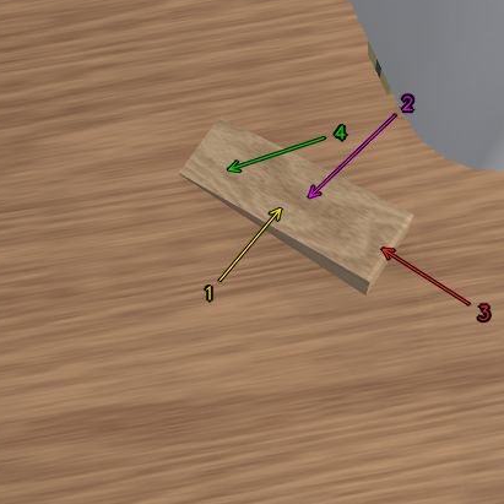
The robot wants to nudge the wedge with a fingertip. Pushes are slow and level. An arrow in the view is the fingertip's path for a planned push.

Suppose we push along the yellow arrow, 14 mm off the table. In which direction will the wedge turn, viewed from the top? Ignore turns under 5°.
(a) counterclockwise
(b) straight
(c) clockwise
c
